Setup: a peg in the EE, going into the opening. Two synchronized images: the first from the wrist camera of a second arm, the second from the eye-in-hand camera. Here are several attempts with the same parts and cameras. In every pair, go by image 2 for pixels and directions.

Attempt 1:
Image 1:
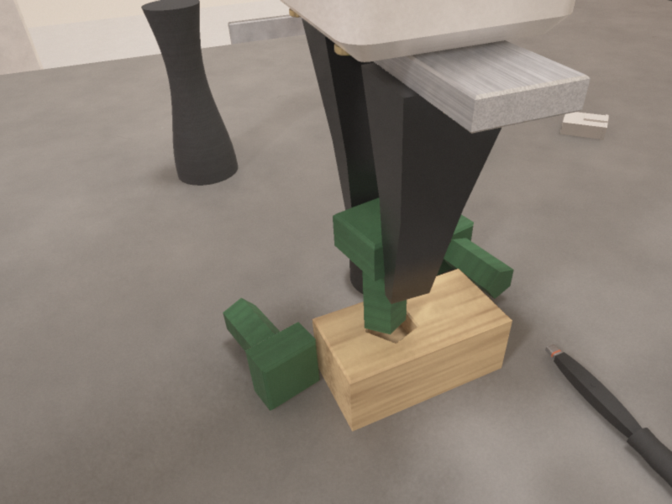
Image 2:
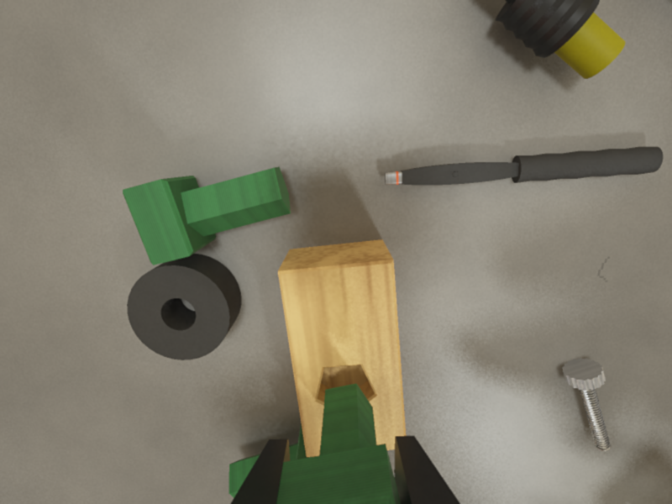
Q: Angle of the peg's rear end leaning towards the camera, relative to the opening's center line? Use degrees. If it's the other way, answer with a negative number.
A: 0
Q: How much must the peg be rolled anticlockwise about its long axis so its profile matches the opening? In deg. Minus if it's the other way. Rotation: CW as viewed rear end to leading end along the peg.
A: -8
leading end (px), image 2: [346, 405]
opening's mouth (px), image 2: [344, 389]
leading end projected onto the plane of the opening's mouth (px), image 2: [345, 398]

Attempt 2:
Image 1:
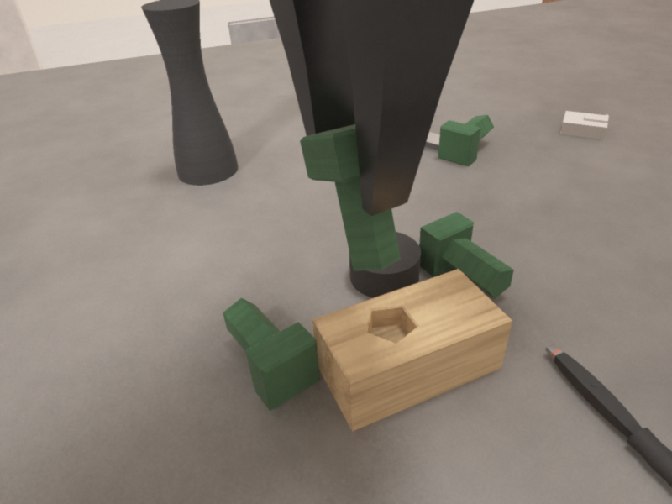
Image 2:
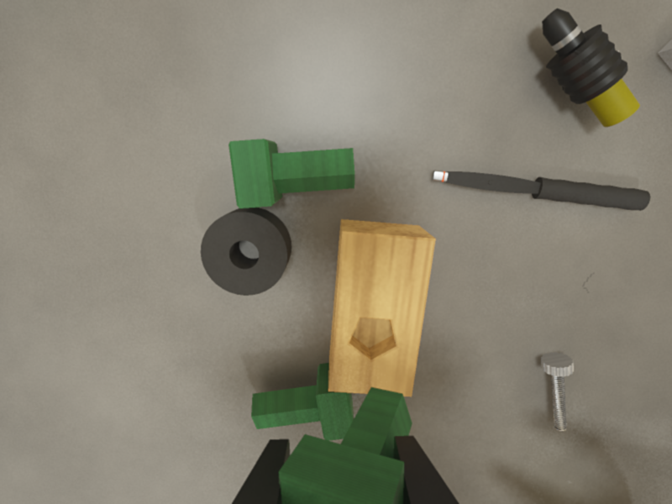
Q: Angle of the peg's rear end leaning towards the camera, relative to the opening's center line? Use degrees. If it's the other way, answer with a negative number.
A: 7
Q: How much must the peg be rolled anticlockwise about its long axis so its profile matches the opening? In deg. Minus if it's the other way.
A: -6
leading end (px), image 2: [386, 409]
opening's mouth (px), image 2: [373, 338]
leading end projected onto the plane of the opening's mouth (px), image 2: [375, 355]
